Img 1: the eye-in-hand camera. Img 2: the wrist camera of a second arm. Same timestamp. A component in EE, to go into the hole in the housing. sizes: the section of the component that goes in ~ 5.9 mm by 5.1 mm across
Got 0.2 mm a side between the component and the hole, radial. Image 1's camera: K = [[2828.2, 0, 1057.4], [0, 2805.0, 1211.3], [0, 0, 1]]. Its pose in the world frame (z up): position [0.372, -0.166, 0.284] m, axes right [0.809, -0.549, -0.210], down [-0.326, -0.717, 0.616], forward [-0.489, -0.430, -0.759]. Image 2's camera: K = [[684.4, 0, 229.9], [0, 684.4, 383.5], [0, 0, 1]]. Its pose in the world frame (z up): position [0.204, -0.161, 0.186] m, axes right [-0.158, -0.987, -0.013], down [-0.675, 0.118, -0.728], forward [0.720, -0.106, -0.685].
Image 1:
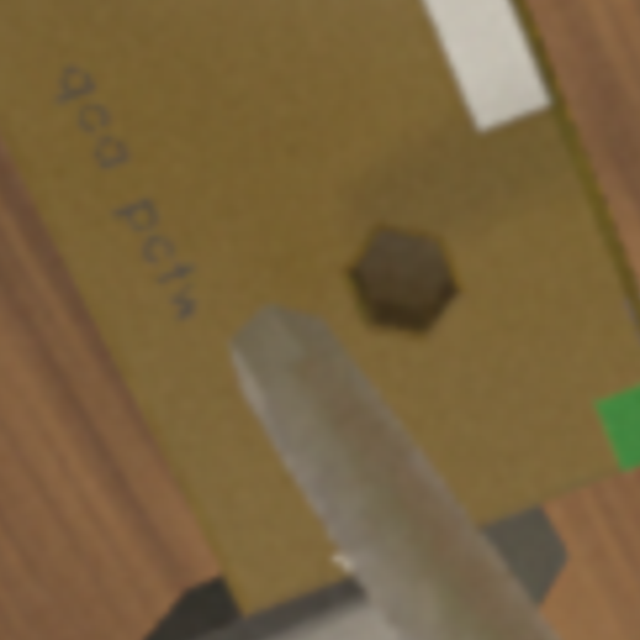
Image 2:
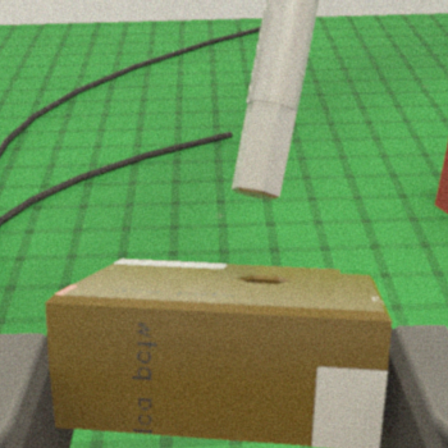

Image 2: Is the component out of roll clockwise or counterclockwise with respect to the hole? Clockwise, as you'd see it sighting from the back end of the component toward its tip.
Clockwise
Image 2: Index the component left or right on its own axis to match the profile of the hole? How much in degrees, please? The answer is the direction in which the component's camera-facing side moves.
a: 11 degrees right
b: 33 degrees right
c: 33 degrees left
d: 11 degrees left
a
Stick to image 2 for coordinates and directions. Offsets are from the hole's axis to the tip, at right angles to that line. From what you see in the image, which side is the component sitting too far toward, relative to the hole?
The left
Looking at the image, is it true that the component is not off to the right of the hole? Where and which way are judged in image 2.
Yes
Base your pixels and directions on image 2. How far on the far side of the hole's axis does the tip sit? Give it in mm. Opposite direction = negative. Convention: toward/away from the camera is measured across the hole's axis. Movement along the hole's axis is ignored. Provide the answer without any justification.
-6.6
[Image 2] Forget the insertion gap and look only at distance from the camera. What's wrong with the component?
Too close to the camera.
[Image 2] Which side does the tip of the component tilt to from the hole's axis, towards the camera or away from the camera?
Towards
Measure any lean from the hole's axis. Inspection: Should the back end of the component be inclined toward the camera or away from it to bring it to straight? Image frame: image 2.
The back end should be inclined 10° toward the camera.
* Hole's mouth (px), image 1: [404, 284]
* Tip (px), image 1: [281, 353]
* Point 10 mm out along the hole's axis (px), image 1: [404, 324]
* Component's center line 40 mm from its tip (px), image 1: [467, 626]
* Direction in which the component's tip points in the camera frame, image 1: [-0.41, -0.53, 0.74]
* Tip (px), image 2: [254, 195]
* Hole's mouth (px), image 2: [264, 279]
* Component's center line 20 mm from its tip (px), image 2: [289, 18]
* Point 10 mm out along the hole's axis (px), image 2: [267, 201]
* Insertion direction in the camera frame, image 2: [-0.03, 0.95, 0.32]
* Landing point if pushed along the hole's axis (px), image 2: [251, 288]
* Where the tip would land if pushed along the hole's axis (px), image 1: [288, 307]
